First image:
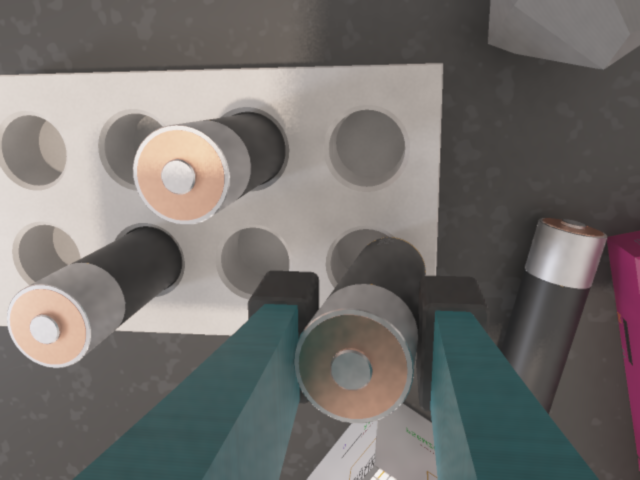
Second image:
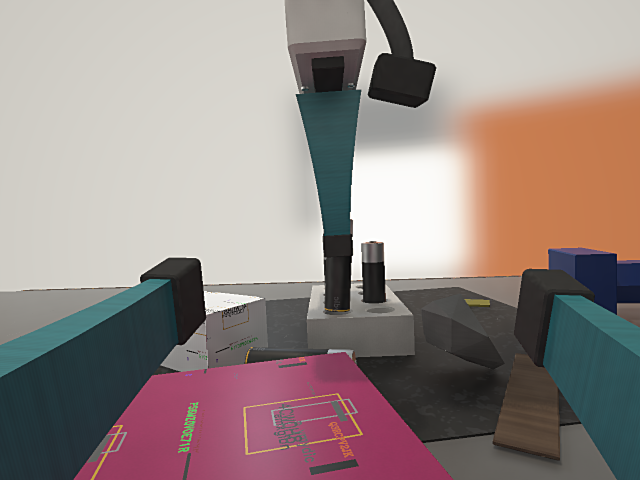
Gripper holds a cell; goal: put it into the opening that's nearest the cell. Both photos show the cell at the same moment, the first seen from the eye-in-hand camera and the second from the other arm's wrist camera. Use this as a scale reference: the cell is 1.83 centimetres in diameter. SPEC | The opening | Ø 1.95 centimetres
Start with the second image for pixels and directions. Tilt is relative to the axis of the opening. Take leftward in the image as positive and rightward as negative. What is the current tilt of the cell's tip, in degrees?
5°
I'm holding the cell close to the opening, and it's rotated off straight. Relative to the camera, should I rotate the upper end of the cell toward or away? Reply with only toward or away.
toward
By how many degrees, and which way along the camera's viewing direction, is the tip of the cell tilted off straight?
4° toward the camera
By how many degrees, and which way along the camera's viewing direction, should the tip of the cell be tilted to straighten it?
4° away from the camera
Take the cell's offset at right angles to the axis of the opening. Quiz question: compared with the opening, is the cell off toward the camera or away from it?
Toward it
